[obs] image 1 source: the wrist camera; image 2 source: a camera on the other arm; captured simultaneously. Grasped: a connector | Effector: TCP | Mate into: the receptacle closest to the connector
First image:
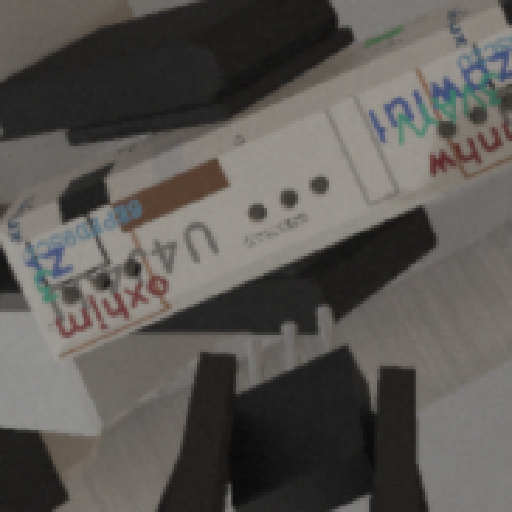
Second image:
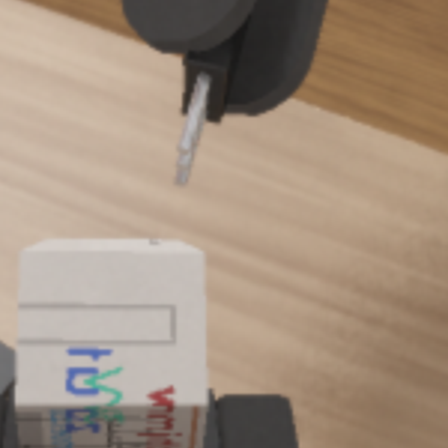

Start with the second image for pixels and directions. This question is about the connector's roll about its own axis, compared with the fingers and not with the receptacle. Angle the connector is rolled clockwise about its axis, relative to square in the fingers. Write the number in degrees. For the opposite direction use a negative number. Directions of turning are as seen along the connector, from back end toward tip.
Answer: -28

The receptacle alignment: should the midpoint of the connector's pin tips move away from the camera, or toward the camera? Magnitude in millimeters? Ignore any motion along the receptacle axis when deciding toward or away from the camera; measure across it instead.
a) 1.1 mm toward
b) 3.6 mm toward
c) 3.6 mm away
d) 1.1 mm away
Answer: d

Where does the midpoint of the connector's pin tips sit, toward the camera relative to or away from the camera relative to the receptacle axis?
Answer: toward

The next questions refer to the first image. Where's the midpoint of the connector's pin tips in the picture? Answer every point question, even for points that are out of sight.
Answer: [289, 328]

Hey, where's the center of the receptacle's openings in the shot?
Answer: [289, 199]

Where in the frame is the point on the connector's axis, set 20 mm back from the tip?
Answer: [306, 471]

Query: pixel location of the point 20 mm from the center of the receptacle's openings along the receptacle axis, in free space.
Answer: [275, 261]

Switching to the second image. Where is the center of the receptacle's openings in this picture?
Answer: [124, 360]

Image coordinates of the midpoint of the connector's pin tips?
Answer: [181, 167]

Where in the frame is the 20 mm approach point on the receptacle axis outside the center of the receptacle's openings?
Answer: [125, 180]

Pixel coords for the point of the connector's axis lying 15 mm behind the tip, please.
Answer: [216, 50]

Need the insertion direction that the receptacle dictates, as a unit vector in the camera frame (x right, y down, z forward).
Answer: [0.00, 0.86, -0.51]

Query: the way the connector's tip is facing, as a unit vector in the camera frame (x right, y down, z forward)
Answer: [-0.26, 0.82, -0.52]

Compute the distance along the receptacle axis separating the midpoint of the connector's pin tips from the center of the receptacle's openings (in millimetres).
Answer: 20.9 mm

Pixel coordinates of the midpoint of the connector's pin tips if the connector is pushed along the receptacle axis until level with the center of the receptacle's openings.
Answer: [184, 356]

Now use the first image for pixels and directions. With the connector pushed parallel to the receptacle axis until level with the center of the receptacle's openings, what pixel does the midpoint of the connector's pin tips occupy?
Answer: [301, 255]
